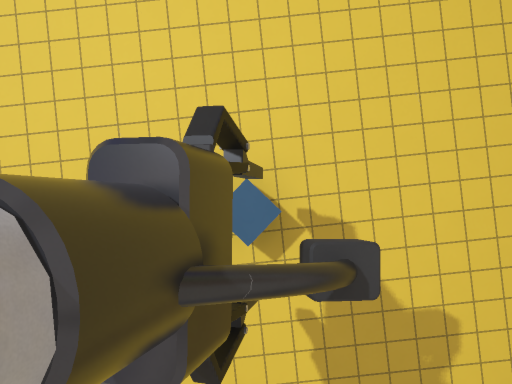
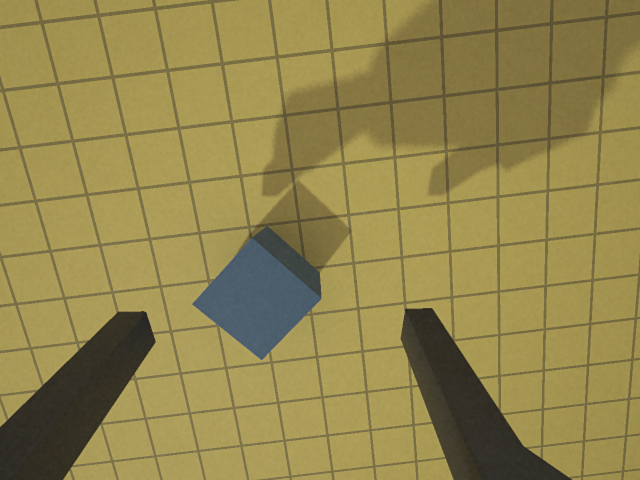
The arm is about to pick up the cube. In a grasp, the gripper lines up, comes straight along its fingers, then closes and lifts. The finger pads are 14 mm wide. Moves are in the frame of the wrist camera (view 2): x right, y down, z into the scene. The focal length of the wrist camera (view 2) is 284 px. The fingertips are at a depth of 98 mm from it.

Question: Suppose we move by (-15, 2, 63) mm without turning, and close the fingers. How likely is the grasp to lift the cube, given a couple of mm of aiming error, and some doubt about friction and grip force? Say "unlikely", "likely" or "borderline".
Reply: borderline

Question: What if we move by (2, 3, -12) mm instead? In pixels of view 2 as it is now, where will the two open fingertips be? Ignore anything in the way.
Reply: (134, 349) and (422, 345)

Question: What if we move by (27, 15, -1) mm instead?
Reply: (229, 372) and (482, 368)

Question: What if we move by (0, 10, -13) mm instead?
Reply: (124, 376) and (415, 371)

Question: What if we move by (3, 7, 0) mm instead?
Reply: (161, 349) and (412, 345)
